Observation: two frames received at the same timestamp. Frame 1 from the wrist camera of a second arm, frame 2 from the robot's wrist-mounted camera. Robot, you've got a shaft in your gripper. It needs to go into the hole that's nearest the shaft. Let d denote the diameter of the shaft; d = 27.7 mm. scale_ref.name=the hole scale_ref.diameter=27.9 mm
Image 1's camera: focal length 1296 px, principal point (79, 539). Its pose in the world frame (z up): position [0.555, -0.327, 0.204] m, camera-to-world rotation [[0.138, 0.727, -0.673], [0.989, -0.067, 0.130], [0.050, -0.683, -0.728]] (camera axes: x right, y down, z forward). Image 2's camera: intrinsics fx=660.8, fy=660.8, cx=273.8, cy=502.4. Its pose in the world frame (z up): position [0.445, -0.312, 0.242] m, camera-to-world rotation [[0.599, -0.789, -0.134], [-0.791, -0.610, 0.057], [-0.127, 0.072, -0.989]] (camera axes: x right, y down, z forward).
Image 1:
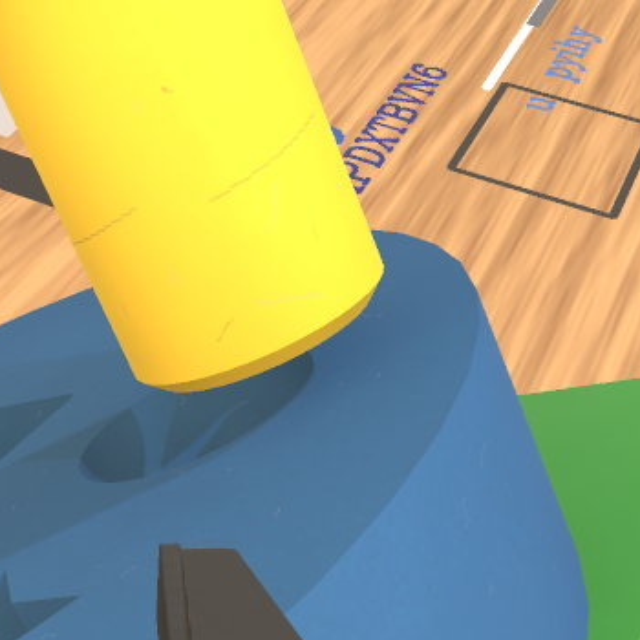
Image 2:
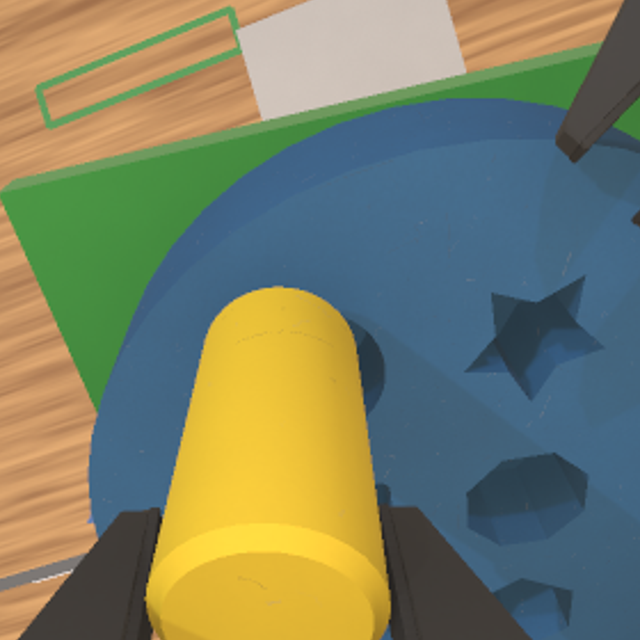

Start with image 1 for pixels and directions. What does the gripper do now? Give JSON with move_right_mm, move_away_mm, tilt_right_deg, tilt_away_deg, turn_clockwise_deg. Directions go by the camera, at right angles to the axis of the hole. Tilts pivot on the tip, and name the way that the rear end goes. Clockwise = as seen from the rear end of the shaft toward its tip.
{"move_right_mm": -10.0, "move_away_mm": 2.3, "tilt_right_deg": -1, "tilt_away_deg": -1, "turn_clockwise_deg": 0}
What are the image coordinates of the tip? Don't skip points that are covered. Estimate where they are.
(262, 335)
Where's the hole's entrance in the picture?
(193, 411)
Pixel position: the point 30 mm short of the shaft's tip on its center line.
(143, 59)
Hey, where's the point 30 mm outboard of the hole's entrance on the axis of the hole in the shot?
(68, 156)
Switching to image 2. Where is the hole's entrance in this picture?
(314, 379)
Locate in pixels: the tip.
(280, 356)
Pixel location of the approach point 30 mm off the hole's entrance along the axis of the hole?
(321, 474)
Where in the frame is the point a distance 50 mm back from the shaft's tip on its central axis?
(270, 548)
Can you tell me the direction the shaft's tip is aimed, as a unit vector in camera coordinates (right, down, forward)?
[0.03, -0.65, 0.76]
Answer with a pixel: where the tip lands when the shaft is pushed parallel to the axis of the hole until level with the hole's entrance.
(280, 343)
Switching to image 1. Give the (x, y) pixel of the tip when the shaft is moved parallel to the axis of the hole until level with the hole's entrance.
(281, 376)
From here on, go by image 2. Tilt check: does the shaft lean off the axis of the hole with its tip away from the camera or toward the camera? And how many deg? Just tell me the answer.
0°
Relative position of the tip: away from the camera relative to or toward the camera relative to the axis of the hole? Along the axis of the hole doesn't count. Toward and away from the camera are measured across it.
Toward
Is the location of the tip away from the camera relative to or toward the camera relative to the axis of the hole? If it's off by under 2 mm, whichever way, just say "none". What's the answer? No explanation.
Toward
